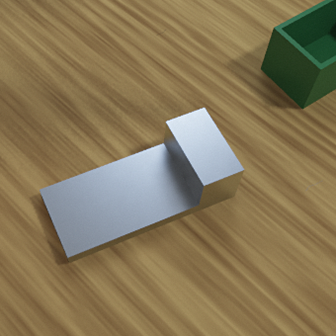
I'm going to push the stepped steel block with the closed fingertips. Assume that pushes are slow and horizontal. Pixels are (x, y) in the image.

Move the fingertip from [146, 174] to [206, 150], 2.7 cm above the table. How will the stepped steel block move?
It slides along with almost no turn.
